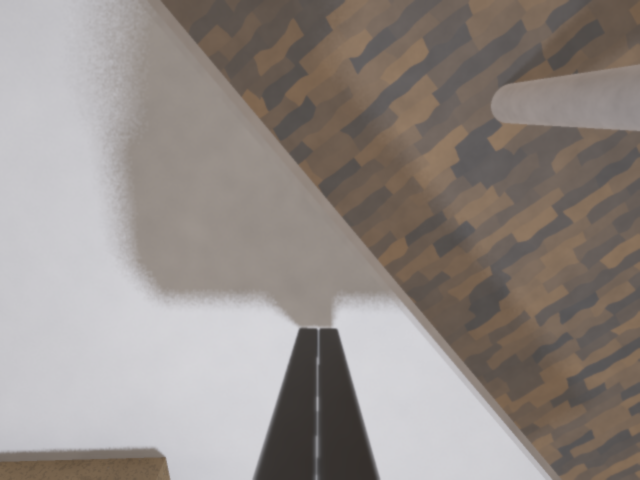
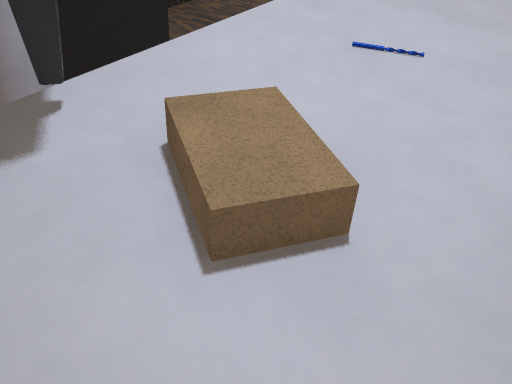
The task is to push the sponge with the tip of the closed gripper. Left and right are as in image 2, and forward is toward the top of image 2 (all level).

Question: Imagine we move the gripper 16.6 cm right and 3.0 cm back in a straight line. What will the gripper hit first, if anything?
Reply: The sponge
